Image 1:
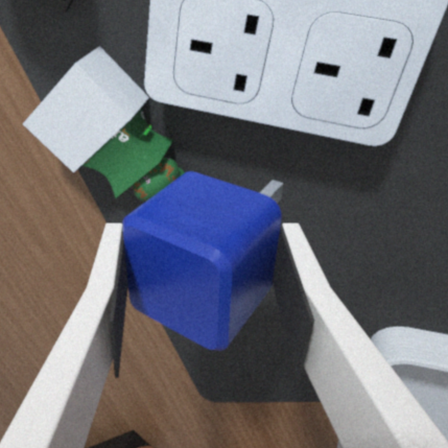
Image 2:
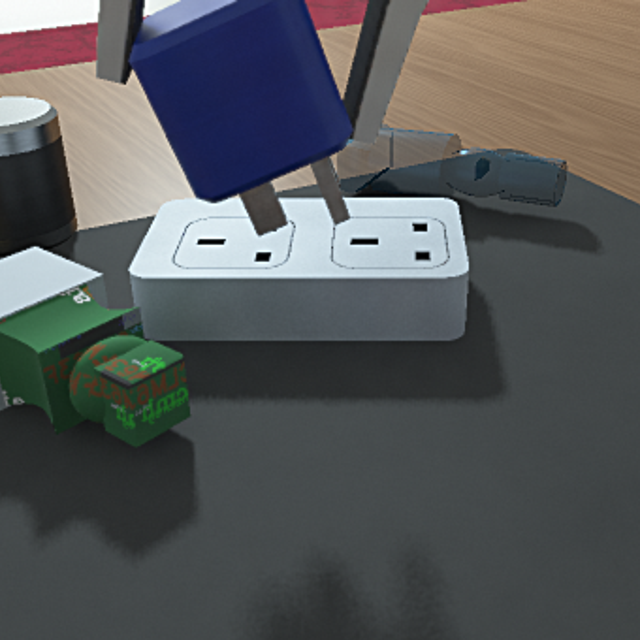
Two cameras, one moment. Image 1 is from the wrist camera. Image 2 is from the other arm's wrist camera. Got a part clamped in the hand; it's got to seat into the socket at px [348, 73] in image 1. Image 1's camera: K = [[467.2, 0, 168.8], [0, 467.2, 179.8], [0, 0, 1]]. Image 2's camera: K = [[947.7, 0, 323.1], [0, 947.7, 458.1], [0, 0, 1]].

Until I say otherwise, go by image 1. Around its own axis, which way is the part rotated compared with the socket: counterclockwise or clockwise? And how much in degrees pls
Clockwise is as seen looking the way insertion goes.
counterclockwise, 8 degrees
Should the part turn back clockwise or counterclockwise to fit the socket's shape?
clockwise
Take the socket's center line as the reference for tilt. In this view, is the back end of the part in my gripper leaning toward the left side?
Yes
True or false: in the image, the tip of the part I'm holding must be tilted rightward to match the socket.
False
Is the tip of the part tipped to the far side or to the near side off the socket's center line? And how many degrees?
far side, 1 degree
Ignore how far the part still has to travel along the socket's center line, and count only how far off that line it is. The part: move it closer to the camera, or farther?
Closer
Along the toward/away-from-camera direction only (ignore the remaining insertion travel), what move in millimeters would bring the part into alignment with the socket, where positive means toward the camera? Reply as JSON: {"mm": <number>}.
{"mm": 43}
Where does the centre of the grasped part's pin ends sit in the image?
(251, 206)
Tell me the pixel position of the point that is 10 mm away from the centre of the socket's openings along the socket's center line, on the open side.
(349, 82)
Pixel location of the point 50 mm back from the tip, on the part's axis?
(174, 283)
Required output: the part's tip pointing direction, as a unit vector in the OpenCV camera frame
[0.58, -0.42, 0.69]
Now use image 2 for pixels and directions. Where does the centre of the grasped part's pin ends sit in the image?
(301, 217)
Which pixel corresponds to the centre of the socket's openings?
(389, 241)
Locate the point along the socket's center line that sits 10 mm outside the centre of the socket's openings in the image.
(390, 209)
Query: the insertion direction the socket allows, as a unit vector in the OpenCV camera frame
[0.02, 0.81, 0.58]
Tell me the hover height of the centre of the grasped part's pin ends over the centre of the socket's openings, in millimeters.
26 mm
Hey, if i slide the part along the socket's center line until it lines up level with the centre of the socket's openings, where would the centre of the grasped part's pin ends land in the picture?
(305, 313)
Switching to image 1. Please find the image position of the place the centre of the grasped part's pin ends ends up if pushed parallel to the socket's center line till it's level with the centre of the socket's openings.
(259, 171)
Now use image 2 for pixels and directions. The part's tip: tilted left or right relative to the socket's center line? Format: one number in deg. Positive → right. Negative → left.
20
